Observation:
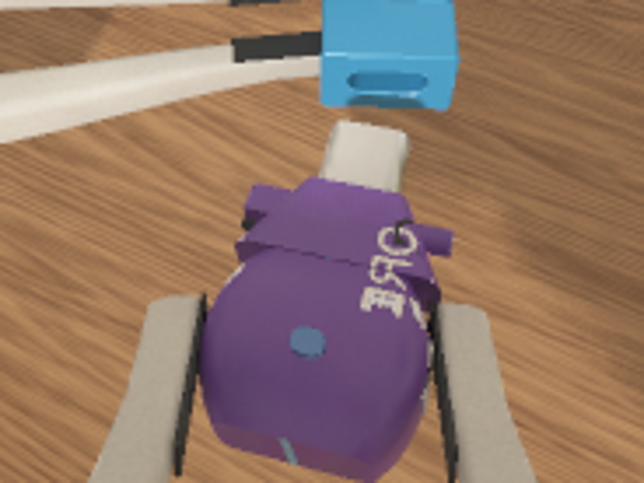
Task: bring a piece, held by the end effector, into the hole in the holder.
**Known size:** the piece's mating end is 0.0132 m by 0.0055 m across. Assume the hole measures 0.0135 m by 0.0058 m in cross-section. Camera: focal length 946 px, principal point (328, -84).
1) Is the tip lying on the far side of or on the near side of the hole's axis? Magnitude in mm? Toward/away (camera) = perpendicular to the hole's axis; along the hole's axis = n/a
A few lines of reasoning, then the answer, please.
Tip at (371, 133), hole at (387, 83)
Gap along the axis ≈ 9.9 mm
Pushed straight in, it lands at (370, 83)
Its miss has a component of 1.1 px to the near side
Scale that way ≈ 3.48 px/mm
Offset = 1.1 / 3.48 = 0.3 mm
So: Near side, 0.3 mm
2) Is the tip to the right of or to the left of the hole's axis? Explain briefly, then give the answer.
Tip at (371, 133), hole at (387, 83)
Gap along the axis ≈ 9.9 mm
Pushed straight in, it lands at (370, 83)
Its miss has a component of 17.1 px left
Scale that way ≈ 5.92 px/mm
Offset = 17.1 / 5.92 = 2.9 mm
So: Left
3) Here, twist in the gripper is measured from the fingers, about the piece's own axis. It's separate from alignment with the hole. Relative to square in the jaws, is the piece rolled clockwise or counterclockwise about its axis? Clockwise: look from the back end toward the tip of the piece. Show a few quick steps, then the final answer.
Across its tip, its midline runs from (334, 127) to (409, 140)
Square in the fingers, that would run from (334, 124) to (409, 142)
So it's rolled about 7° counterclockwise
So: Counterclockwise
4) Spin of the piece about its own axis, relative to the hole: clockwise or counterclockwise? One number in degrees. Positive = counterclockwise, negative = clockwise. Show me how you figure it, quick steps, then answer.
Across its tip, its midline runs from (334, 127) to (409, 140)
Matched to the hole, that would run from (334, 124) to (409, 142)
So it's rolled about 6° counterclockwise
So: +6
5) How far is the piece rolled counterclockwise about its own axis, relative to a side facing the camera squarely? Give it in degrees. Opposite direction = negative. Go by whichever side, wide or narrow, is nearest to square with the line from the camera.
+10
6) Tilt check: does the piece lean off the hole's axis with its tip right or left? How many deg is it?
Right, 13°
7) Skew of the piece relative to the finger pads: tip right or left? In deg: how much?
Right, 13°
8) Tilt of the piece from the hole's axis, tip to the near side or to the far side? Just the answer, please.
Near side
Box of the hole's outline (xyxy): [348, 73, 427, 94]
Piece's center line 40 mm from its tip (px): (308, 393)
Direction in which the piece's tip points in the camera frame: [0.24, -0.72, 0.65]
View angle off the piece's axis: 61°
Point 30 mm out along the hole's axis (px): (393, 253)
